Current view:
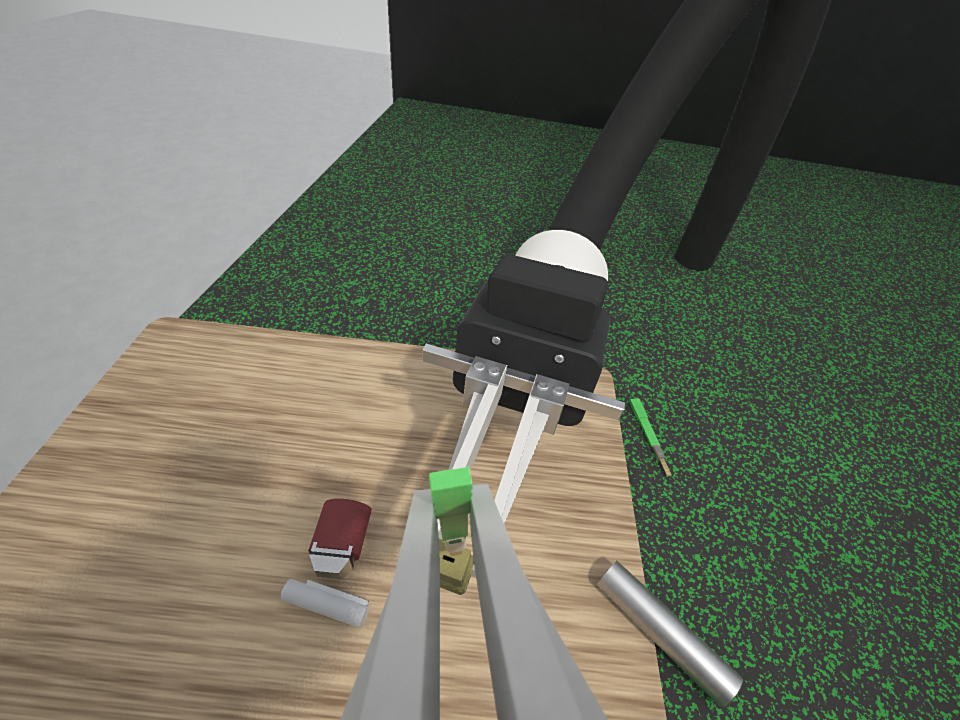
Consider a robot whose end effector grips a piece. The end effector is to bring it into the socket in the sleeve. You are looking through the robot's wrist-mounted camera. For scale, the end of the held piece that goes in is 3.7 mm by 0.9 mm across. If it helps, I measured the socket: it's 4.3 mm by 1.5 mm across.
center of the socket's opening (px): (448, 558)
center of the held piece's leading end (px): (456, 553)
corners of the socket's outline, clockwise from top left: (443, 554), (455, 558), (453, 563), (442, 558)
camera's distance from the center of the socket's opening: 17.0 cm
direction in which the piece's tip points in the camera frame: [-0.03, 0.56, 0.83]
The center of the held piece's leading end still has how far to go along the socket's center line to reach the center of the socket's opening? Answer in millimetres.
Hard to tell from nearly end-on: about 0 to 18 mm. A side view would settle it.
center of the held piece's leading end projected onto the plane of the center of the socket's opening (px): (456, 560)
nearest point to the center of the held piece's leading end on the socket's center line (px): (447, 552)
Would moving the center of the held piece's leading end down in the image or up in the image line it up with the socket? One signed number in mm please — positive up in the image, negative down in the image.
0
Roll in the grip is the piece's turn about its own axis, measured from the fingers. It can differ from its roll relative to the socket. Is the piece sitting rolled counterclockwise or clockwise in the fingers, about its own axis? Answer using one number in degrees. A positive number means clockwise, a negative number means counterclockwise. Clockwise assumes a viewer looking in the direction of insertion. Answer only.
-4
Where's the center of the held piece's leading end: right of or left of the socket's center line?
right
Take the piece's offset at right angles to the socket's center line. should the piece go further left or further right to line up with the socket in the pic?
further left
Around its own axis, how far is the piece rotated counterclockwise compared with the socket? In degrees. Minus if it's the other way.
+29
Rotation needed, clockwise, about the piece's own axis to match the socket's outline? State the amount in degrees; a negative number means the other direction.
+29
